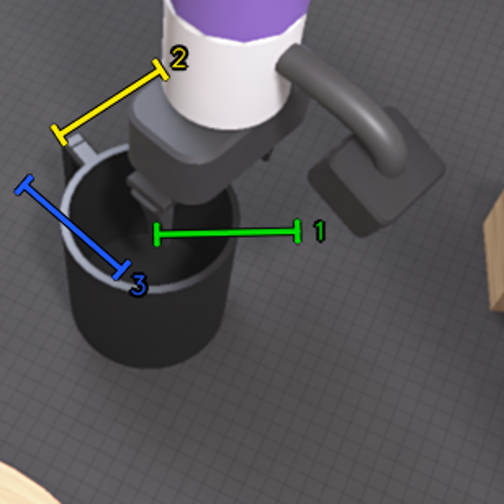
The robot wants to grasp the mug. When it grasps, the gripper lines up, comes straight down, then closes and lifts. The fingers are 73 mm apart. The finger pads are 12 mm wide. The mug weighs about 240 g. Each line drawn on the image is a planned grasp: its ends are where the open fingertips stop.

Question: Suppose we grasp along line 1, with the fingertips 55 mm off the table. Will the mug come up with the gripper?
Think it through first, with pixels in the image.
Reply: Open fingertips: (156, 234) and (297, 231)
Way in: clear.
The fingers overlap it by 33 mm from their tips.
Width at the pads: 5 mm
Once gripped, the pads press on it head-on.
Weight: about 240 g
Center of mass: (142, 258), 44 mm horizontally from the middle of where it's gripped
The pads can hold that.
Answer: Yes.
